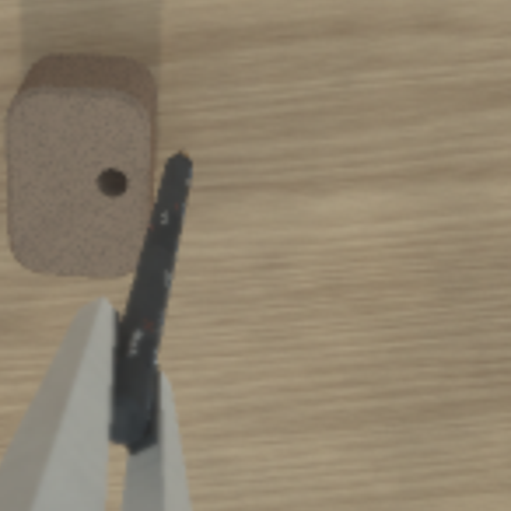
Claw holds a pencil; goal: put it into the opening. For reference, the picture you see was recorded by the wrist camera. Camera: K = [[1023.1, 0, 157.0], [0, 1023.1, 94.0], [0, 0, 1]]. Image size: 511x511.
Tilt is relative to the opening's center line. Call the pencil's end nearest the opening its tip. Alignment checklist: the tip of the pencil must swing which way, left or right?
left
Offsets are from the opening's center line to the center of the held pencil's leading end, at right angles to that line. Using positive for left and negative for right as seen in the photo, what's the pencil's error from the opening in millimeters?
-18.4 mm
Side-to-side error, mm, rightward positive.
18.4 mm
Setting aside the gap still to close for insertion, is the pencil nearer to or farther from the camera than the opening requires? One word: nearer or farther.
nearer
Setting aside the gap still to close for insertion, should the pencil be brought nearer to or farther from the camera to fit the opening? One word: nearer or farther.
farther
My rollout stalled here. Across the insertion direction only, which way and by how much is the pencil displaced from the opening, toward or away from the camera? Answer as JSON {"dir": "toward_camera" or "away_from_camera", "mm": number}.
{"dir": "toward_camera", "mm": 17.7}
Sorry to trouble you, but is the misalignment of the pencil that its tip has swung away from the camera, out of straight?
Yes
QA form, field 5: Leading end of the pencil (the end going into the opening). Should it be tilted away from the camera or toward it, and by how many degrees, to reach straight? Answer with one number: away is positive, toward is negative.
-6°
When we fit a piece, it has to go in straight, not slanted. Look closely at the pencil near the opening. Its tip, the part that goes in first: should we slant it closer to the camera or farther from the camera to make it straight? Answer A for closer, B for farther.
A
